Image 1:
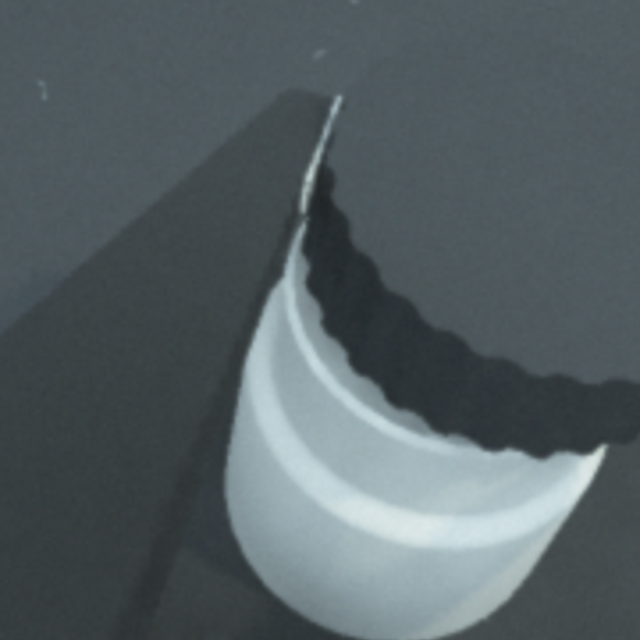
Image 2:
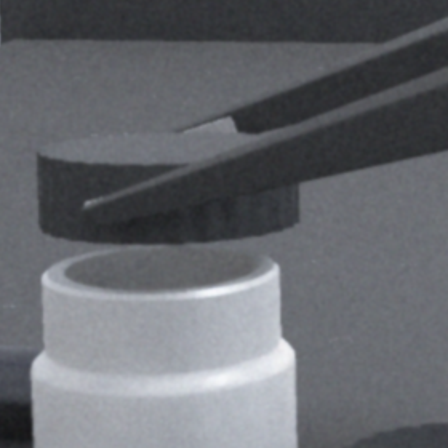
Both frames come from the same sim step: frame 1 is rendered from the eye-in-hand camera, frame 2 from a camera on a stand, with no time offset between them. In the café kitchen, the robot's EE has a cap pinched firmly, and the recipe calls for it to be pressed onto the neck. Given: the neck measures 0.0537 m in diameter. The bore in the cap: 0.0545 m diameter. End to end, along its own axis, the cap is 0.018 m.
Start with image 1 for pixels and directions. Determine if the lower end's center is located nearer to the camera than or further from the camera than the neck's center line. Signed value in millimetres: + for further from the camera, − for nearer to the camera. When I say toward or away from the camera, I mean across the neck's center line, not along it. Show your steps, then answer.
Image 1: lower end at (511,267), neck at (469,291)
Image 2: lower end at (171,223), neck at (161,268)
Let g be the gap along the axis, d the offset away from image 1's camera, and s the offset to the right in image 1
s ≈ 4.2 mm
In image 1 it looks 5.3 mm out along the axis: 0.63 g + 0.77 d - 0.02 s = 5.3
In image 2 it looks 10.3 mm out along the axis: 0.98 g + 0.08 d + 0.21 s = 10.3
Solving: g = 9.7 mm, d = -0.9 mm
Answer: -0.9
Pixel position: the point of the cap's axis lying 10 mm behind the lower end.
(534,223)
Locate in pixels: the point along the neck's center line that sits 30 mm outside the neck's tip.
(525,154)
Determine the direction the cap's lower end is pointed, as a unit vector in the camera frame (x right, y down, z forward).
[-0.32, 0.65, 0.69]
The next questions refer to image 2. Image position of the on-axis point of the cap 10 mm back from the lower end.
(170,180)
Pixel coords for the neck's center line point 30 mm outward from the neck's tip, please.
(157,139)
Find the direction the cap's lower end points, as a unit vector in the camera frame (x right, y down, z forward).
[0.00, 0.99, 0.13]
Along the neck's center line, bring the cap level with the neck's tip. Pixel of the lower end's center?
(172,264)
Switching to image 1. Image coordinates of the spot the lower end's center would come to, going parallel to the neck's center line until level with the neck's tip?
(493,307)
